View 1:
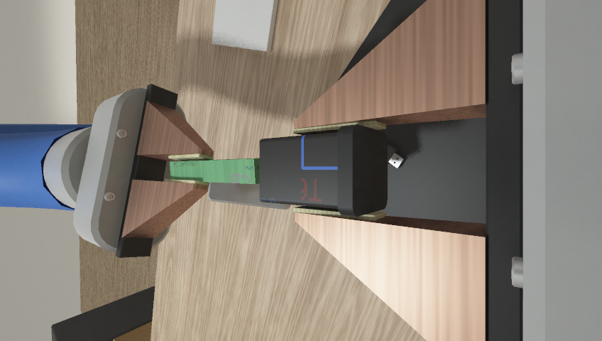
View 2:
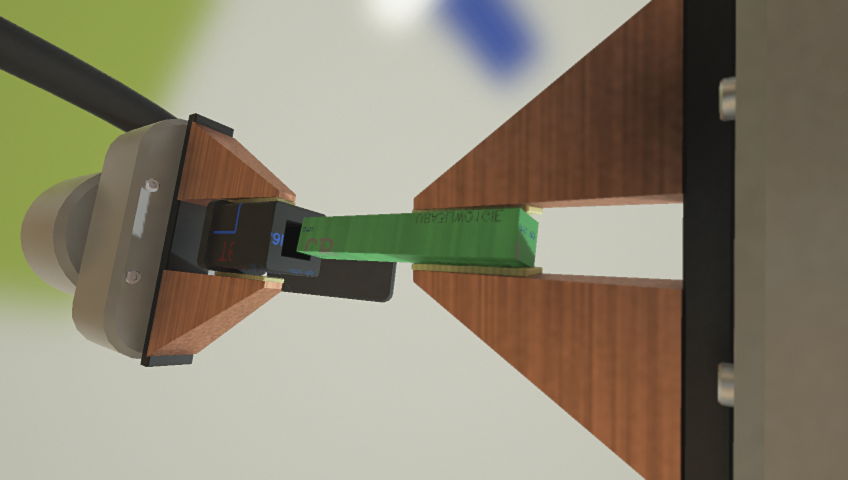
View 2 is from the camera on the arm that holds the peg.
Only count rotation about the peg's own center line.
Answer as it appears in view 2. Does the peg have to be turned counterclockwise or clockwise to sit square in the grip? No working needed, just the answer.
counterclockwise

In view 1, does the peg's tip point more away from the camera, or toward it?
toward

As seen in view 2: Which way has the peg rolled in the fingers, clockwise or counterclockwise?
clockwise

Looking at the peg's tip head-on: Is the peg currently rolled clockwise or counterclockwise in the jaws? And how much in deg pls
counterclockwise, 14 degrees

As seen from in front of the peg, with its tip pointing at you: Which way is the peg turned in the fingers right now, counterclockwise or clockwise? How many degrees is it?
counterclockwise, 14 degrees
